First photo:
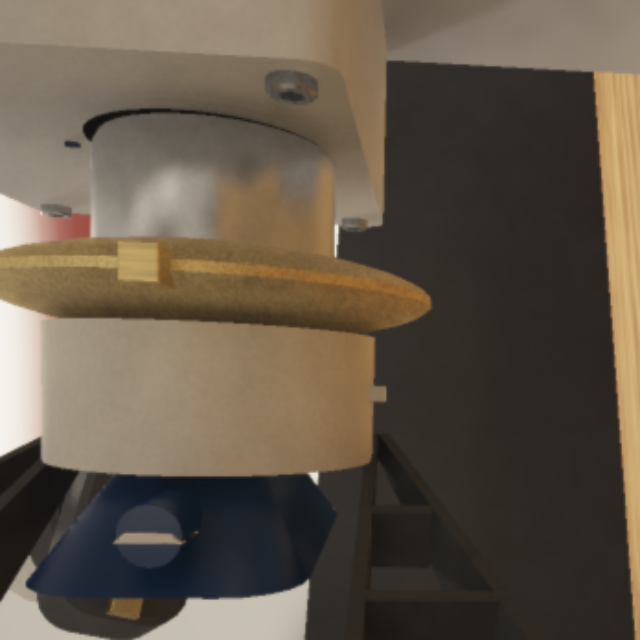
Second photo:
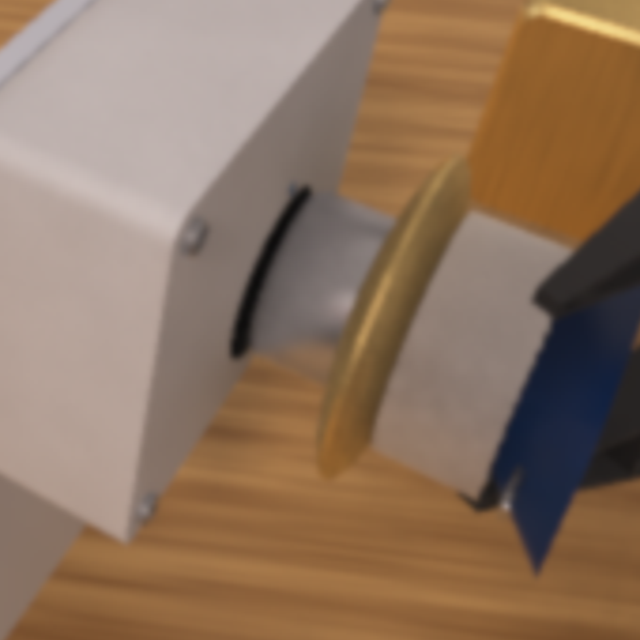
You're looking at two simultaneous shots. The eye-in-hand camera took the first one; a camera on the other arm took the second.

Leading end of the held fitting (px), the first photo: (219, 152)
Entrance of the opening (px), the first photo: (211, 150)
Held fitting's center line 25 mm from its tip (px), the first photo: (218, 340)
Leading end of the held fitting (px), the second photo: (288, 270)
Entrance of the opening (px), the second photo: (272, 272)
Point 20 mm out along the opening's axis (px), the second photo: (386, 323)
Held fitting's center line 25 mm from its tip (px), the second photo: (431, 333)
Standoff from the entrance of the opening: 1.4 mm
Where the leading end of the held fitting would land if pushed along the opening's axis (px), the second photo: (280, 267)
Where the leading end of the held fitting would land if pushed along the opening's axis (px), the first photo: (219, 141)
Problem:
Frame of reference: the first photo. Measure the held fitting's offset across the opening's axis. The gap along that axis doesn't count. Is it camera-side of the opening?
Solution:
Yes.
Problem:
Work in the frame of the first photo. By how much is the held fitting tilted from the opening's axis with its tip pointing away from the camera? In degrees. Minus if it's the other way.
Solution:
0.0
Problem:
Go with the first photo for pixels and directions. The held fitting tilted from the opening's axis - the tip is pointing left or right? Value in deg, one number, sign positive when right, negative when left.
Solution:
0.0
